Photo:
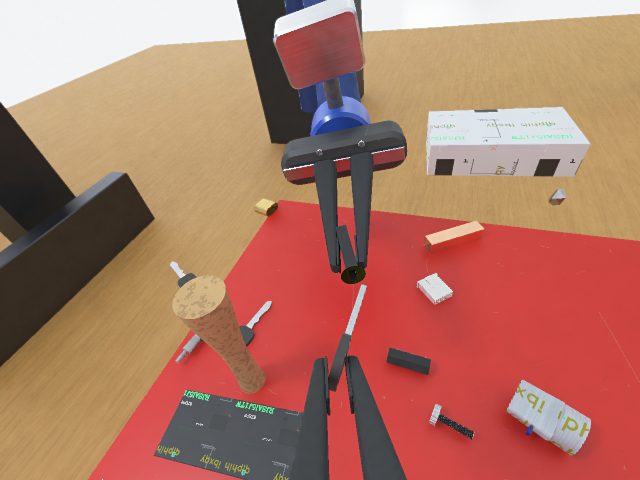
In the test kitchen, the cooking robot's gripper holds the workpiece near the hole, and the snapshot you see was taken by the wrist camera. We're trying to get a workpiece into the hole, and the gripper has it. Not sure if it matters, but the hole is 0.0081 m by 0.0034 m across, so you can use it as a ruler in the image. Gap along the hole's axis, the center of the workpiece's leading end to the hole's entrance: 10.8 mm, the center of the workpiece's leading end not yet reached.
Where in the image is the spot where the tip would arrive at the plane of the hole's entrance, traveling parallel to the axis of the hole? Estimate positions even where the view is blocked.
(359, 271)
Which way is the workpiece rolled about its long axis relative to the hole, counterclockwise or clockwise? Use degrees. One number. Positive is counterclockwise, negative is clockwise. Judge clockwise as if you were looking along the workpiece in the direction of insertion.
-17
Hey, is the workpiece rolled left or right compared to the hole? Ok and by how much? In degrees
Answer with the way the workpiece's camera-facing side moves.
17 deg right
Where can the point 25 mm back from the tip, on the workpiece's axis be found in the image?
(351, 325)
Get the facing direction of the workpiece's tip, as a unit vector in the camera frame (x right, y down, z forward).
[0.33, -0.58, 0.74]
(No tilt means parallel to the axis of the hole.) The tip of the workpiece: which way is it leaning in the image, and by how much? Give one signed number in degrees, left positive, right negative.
-24°
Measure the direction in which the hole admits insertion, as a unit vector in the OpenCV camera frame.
[-0.10, -0.62, 0.78]
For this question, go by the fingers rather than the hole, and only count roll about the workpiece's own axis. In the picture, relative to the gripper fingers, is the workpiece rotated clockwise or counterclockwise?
It's rotated clockwise.
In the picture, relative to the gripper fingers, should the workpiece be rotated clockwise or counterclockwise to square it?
It should be rotated counterclockwise.
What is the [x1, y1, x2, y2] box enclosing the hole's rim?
[348, 269, 357, 281]
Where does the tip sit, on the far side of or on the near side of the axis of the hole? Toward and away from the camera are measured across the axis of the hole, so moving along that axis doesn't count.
Near side
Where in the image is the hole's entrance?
(353, 275)
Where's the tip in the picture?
(364, 286)
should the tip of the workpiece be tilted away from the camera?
no
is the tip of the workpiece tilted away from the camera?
yes
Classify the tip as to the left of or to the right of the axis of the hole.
Right
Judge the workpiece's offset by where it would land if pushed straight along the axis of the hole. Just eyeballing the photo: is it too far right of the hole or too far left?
It's too far right.
